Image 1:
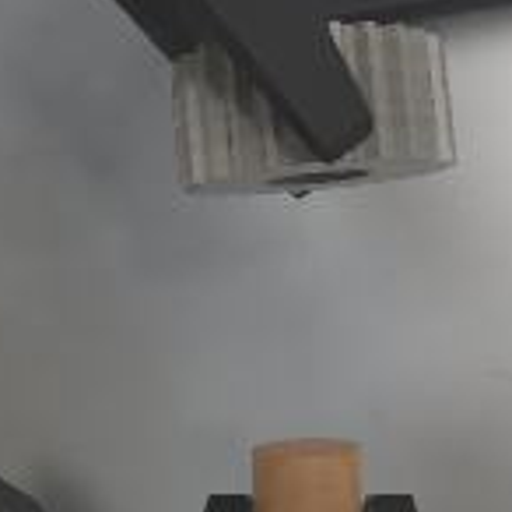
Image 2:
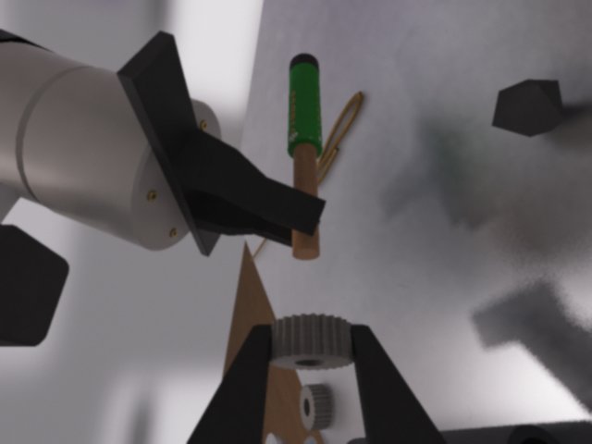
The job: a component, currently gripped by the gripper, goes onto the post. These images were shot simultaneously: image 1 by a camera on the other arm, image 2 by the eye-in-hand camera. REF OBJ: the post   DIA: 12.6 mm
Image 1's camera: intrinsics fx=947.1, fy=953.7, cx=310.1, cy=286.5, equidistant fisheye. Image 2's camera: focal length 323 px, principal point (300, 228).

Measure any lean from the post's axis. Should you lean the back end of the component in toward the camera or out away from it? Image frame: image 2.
away
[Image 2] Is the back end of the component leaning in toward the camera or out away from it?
toward
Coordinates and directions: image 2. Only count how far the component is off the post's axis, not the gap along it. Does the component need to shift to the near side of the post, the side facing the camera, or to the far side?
near
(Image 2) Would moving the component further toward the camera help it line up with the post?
Yes
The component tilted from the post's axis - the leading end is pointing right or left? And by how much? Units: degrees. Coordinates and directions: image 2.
0°
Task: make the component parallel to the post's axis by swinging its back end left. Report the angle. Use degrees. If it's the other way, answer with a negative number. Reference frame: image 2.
0
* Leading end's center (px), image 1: (318, 178)
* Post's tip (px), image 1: (306, 447)
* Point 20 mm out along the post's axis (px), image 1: (300, 272)
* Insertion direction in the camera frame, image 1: [0.03, 1.00, 0.01]
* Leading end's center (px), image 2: (310, 326)
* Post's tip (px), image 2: (306, 254)
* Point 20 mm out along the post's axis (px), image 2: (306, 298)
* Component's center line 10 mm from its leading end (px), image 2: (311, 351)
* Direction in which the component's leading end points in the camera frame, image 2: [0.00, -0.84, 0.55]
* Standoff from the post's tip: 30.9 mm
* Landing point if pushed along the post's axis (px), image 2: (309, 257)
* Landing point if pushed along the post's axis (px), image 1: (327, 443)
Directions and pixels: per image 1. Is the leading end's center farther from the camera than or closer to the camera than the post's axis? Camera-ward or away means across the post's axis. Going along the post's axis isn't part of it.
Farther
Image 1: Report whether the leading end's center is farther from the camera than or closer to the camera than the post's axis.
Farther
